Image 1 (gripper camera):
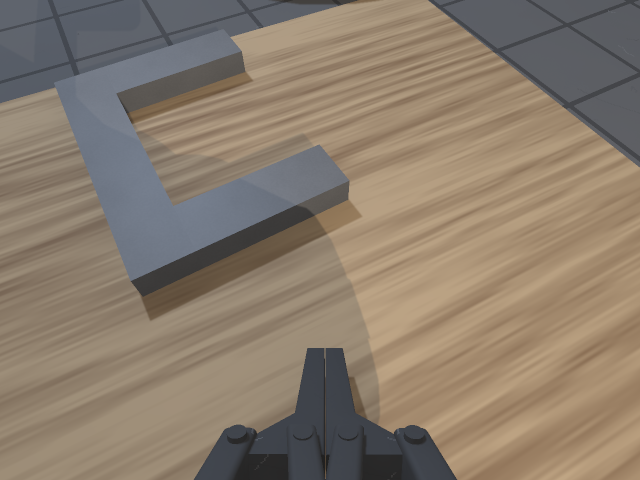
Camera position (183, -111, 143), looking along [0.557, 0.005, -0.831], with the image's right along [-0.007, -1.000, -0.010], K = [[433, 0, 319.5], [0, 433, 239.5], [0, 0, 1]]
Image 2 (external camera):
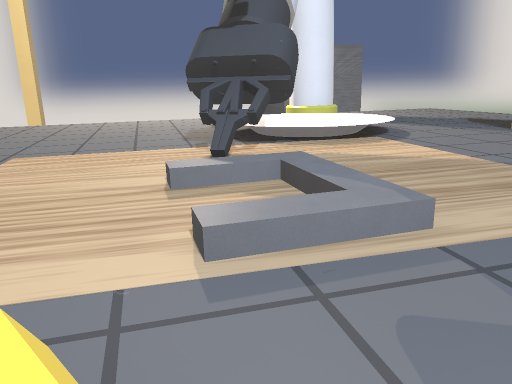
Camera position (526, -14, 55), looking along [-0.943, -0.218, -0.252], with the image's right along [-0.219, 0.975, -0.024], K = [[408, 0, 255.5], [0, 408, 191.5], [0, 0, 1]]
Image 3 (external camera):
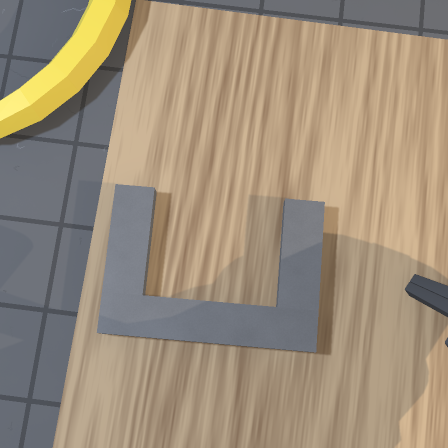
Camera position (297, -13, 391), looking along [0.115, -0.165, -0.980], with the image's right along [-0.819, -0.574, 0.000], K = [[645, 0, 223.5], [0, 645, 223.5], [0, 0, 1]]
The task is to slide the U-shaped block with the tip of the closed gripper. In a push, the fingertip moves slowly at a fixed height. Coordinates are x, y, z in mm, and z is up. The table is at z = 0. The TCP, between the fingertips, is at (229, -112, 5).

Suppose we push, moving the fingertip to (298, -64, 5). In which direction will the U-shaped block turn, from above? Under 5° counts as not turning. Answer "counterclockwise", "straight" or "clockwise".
straight

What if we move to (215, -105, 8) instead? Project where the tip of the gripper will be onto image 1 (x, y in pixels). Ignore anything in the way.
(304, 403)
